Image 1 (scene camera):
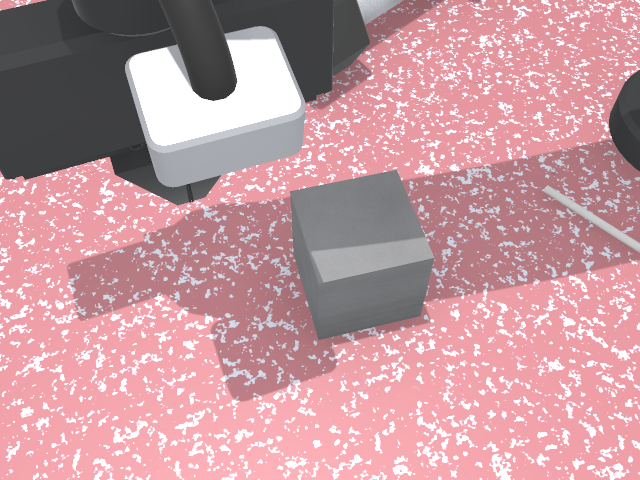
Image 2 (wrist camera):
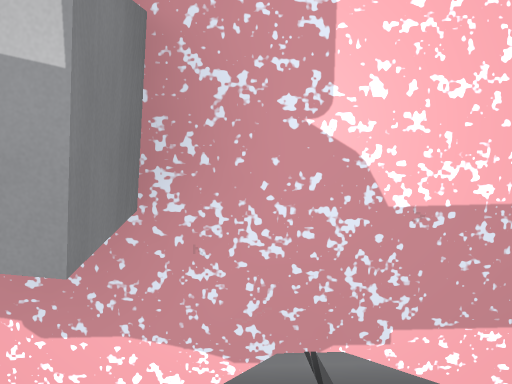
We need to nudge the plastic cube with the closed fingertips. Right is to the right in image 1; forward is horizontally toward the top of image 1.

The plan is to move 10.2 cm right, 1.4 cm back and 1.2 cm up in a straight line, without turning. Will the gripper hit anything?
Yes.
